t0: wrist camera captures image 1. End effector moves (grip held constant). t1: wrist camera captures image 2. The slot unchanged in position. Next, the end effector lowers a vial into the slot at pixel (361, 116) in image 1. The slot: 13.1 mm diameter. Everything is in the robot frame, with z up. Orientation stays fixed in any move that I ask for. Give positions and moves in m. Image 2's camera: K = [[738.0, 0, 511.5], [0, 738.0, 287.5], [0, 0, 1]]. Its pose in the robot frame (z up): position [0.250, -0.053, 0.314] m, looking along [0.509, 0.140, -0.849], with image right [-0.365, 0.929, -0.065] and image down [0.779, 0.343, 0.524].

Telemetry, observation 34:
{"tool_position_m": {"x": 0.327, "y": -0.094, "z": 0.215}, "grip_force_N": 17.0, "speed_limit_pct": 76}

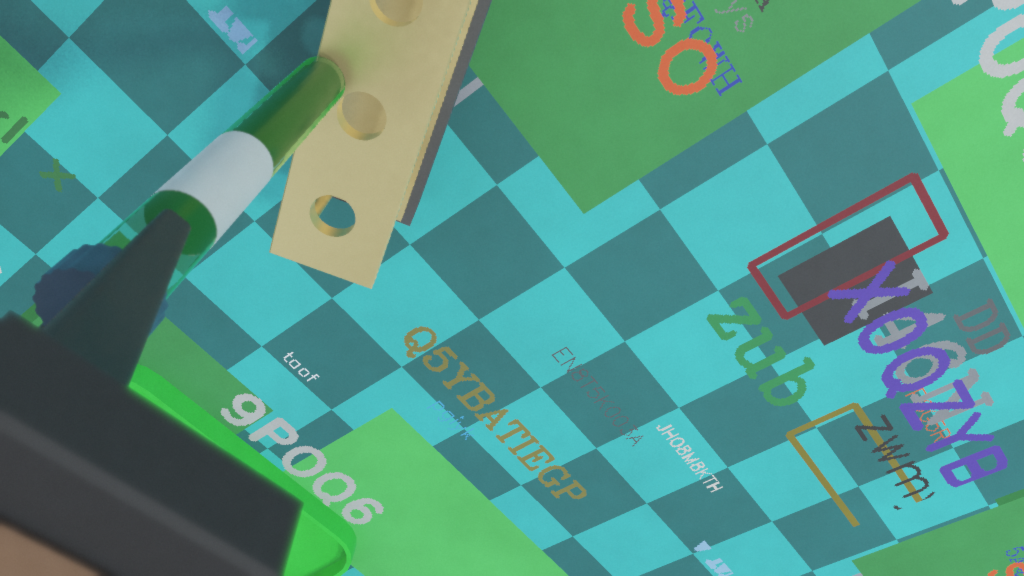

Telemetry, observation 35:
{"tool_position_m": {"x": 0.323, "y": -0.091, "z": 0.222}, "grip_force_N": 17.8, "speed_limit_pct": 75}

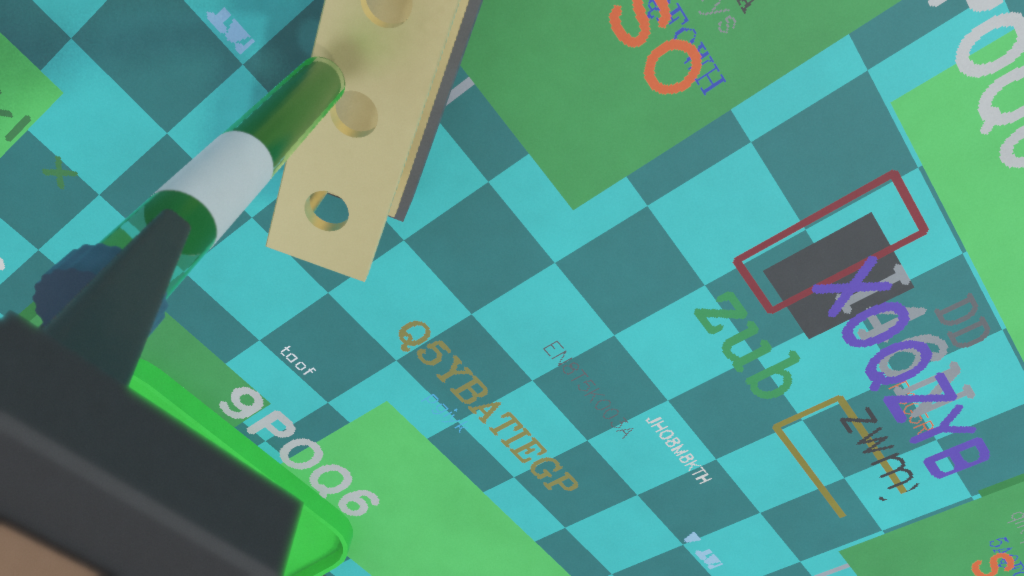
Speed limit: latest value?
75%
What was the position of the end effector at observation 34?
{"x": 0.327, "y": -0.094, "z": 0.215}
